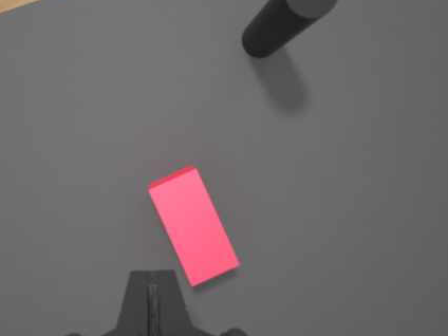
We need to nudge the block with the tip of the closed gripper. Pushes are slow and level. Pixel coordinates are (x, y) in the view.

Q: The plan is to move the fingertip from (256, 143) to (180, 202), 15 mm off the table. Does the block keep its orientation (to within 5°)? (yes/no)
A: no
